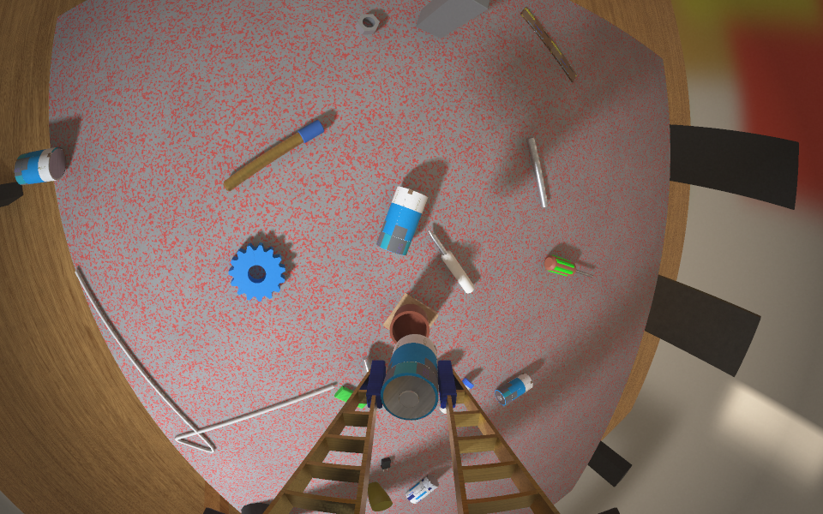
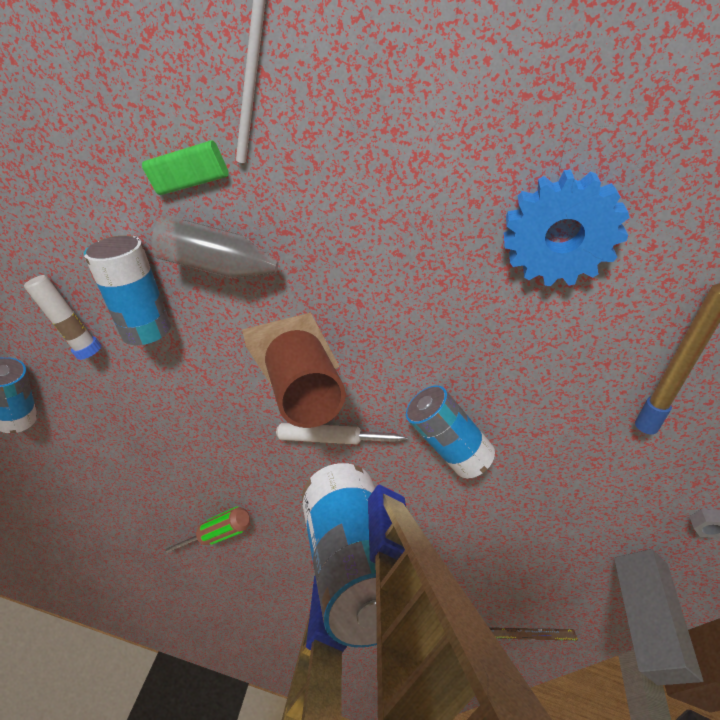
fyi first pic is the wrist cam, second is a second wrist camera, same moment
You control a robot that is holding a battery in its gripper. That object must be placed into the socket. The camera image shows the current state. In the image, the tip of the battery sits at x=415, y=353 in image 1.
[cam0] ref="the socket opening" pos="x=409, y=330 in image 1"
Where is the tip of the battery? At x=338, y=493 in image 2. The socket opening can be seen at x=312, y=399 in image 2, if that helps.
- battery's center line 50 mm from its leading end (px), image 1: x=409, y=398
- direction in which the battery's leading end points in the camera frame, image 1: [0.07, -0.10, 0.99]
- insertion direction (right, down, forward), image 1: [0.01, 0.03, 1.00]
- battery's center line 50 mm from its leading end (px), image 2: x=373, y=612
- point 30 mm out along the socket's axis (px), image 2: x=328, y=438
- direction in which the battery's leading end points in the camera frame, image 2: [-0.22, -0.36, 0.91]
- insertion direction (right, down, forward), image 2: [-0.30, -0.45, 0.84]
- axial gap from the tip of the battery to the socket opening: 58 mm
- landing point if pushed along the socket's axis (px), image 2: x=304, y=406
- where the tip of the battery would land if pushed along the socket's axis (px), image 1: x=415, y=332
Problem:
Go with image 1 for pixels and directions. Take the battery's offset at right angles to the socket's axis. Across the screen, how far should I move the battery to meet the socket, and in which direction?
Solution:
5 mm to the left
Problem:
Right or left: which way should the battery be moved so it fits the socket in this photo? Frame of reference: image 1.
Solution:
left
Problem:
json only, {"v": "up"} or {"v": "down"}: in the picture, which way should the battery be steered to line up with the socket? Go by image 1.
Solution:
{"v": "up"}
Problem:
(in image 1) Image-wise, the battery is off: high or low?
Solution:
Low
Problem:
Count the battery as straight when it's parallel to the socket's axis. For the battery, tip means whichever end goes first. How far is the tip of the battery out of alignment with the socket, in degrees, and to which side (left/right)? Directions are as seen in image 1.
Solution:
3 degrees, right
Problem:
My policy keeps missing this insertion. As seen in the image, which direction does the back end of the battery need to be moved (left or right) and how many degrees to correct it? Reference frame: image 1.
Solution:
Right, 3 degrees
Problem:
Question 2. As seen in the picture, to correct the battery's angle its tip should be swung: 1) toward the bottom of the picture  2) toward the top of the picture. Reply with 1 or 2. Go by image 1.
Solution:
1
